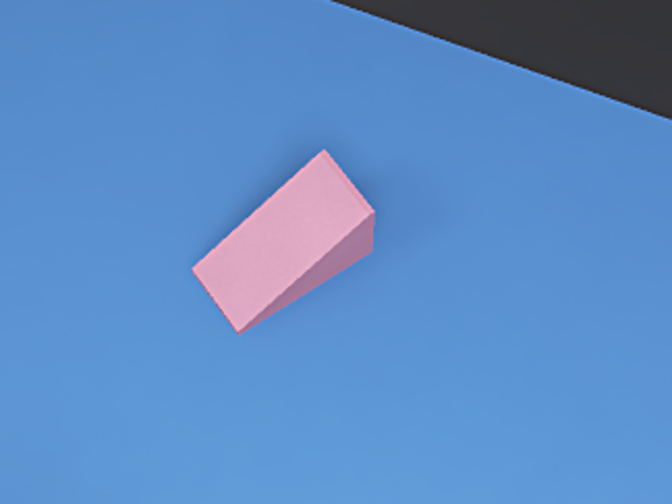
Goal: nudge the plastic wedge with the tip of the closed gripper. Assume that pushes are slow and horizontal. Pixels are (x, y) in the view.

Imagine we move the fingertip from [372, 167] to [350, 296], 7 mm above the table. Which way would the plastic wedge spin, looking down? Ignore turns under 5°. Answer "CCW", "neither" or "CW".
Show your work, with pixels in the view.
In the view, it goes mostly down.
The center of mass is at [299, 237]. Projected to the push's height, it's at [300, 241].
The push's line passes right of the center of mass.
Pushing down, right of the center of mass, turns it clockwise.
Answer: CW
